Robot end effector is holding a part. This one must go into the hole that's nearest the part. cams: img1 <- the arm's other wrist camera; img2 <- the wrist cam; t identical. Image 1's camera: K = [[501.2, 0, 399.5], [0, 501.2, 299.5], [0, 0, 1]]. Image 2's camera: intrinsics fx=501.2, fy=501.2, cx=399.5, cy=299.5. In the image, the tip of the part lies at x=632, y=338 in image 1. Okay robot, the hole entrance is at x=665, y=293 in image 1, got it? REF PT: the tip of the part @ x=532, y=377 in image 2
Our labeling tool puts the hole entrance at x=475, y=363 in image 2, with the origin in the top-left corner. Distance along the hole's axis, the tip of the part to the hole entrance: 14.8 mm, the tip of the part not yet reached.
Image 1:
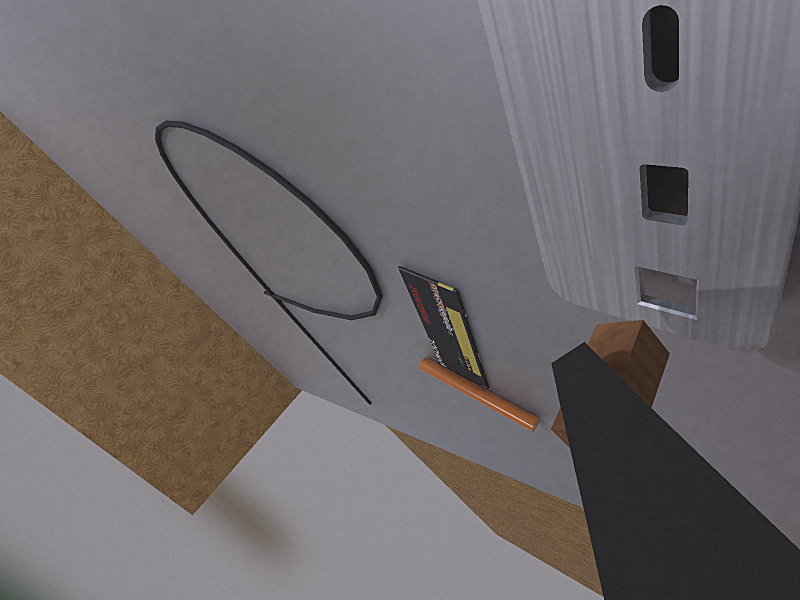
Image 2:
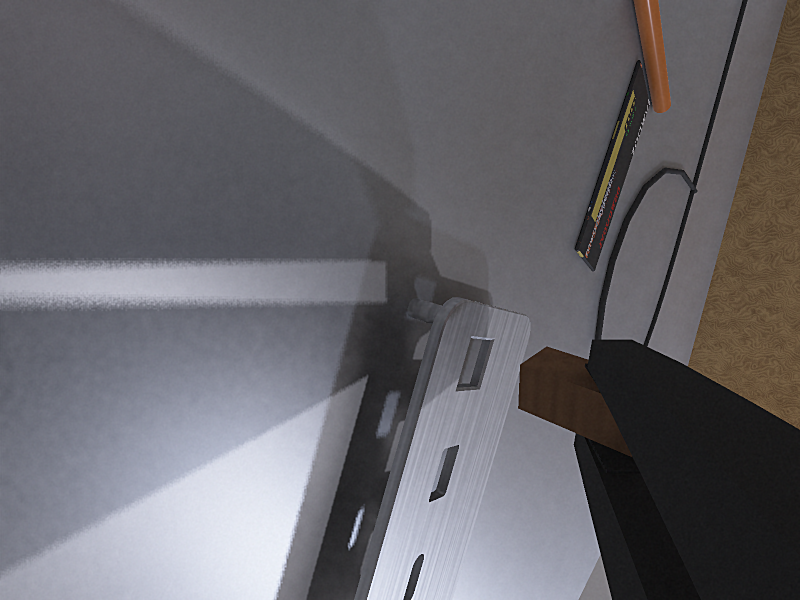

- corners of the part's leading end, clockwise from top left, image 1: x=596, y=324, x=643, y=319, x=669, y=353, x=622, y=355
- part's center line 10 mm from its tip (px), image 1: x=619, y=371
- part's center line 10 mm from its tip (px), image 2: x=570, y=390
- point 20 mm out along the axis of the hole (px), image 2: x=548, y=390
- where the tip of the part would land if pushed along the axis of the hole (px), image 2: x=480, y=358
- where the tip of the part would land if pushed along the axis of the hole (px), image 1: x=658, y=295
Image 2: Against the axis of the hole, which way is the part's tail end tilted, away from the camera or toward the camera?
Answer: toward
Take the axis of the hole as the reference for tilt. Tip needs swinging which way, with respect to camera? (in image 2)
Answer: Toward the camera.
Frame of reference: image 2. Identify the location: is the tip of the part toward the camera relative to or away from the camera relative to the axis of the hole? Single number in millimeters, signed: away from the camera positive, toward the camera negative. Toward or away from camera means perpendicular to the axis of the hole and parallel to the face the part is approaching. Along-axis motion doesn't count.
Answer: 2
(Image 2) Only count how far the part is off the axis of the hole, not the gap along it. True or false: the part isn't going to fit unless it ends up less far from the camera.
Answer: True
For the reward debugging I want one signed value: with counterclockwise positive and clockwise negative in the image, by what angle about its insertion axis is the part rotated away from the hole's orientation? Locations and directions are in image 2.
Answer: 26°
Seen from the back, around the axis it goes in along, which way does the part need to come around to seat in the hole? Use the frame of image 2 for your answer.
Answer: Clockwise
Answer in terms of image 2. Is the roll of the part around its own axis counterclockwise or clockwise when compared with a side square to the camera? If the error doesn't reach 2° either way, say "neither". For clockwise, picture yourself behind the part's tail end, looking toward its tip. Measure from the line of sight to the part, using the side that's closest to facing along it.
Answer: counterclockwise
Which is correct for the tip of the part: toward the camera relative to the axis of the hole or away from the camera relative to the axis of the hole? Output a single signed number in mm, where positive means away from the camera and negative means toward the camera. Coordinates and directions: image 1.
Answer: 2
